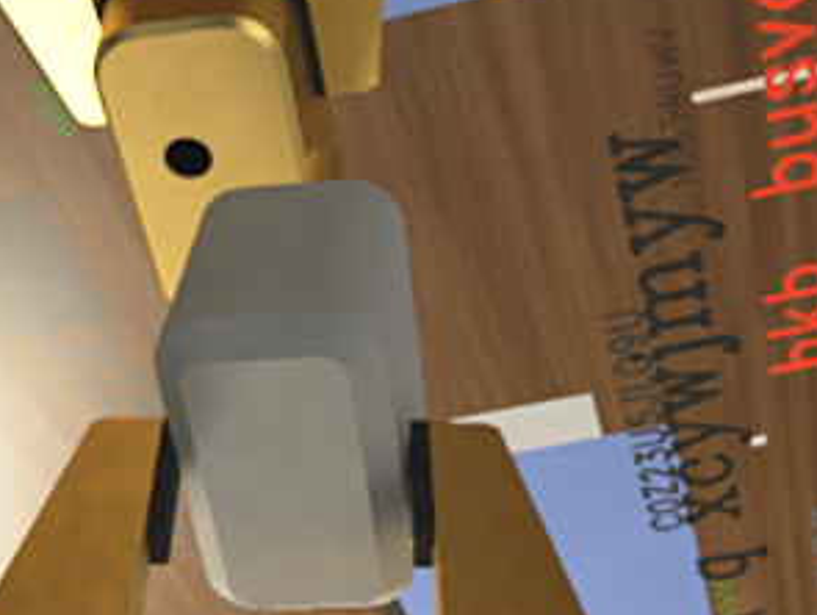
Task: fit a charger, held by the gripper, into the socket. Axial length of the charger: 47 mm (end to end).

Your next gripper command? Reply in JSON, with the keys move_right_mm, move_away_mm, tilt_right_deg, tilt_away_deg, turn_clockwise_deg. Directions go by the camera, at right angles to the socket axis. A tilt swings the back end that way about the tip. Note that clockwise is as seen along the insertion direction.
{"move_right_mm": -16.0, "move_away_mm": 7.3, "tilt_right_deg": 5, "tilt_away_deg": 7, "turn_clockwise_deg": -1}
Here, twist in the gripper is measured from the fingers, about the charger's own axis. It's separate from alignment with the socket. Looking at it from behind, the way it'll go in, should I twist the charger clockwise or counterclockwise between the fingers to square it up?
clockwise
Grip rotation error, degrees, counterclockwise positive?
+8°
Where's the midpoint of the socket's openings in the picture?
(205, 221)
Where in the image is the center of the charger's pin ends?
(338, 234)
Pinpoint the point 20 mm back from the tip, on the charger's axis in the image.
(319, 328)
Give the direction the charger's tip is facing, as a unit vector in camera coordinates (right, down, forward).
[0.09, -0.62, 0.78]
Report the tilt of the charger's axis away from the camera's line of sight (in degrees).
30
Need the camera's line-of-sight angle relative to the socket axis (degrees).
38
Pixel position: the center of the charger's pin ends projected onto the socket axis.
(199, 271)
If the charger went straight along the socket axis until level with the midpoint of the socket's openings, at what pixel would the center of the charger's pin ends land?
(339, 185)
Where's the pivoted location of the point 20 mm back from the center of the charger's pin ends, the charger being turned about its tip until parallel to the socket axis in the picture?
(334, 349)
